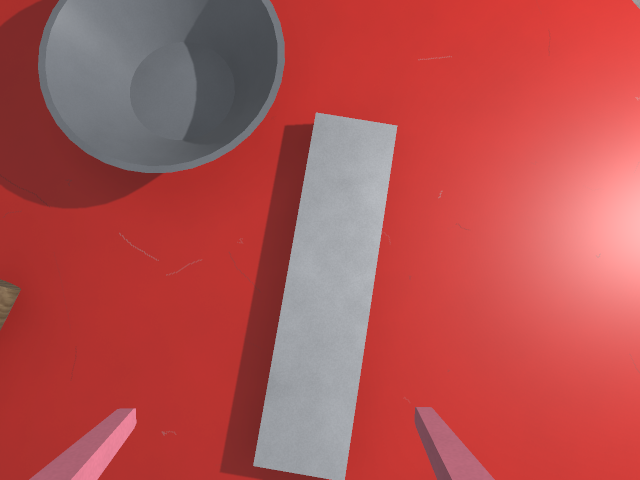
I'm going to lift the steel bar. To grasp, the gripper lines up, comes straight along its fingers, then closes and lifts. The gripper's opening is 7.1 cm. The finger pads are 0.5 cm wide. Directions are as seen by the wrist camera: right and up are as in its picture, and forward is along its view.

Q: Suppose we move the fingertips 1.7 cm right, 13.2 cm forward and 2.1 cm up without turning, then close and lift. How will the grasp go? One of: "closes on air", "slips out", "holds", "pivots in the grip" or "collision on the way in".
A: holds
